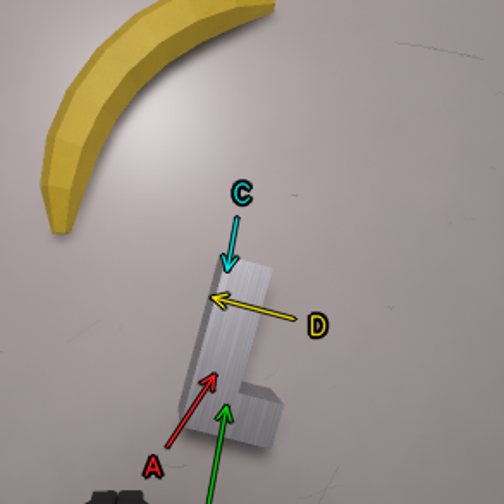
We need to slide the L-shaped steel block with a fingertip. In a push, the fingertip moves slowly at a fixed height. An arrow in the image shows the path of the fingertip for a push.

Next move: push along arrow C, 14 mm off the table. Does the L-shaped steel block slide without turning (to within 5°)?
Yes
